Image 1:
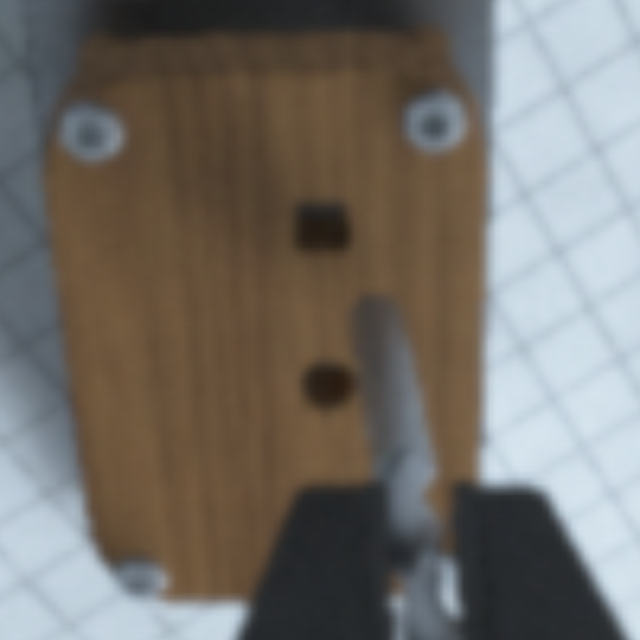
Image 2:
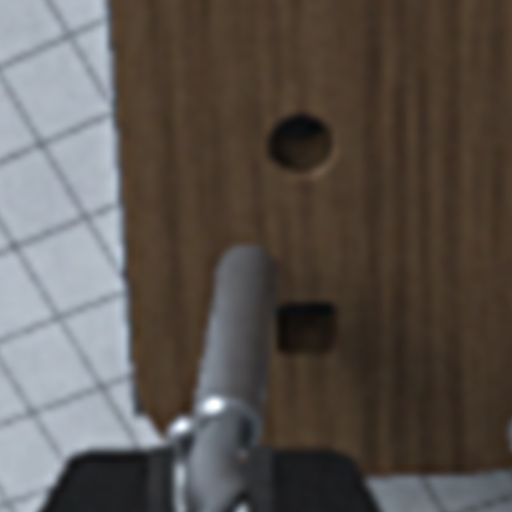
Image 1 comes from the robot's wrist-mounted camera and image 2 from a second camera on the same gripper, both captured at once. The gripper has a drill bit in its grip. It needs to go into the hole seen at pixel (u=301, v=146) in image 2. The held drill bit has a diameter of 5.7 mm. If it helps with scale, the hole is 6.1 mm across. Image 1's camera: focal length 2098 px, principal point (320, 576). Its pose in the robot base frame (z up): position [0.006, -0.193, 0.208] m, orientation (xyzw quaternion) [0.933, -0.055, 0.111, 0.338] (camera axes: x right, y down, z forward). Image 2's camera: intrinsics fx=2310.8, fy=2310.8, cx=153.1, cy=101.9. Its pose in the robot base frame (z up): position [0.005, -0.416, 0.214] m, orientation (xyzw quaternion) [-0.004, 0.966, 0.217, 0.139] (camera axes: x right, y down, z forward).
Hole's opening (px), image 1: (326, 385)
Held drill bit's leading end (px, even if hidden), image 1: (374, 313)
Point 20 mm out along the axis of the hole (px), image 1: (328, 500)
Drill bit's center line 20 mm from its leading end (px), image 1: (395, 428)
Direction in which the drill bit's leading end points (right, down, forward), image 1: [-0.08, -0.64, 0.76]
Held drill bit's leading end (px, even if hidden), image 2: (249, 268)
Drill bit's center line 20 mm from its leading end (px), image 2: (233, 383)
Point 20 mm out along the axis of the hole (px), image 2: (307, 250)
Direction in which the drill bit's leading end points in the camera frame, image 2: [0.11, -0.42, 0.90]
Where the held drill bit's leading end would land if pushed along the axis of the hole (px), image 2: (249, 252)
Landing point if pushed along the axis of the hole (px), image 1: (373, 297)

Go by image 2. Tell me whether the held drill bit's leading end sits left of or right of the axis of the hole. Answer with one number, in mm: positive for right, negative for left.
-5.1

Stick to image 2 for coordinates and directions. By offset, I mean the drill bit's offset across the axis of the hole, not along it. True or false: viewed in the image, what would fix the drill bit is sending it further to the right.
True

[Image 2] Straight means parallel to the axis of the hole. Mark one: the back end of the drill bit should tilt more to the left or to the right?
right

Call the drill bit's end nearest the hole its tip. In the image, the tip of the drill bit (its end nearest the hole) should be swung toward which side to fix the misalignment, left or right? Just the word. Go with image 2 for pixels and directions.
left

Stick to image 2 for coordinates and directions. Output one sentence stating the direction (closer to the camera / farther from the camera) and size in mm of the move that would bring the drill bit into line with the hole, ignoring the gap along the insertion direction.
Move it 11.0 mm closer to the camera.

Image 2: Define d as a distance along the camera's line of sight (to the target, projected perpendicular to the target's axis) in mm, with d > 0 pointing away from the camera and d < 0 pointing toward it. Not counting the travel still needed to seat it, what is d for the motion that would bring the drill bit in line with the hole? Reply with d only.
-11.0
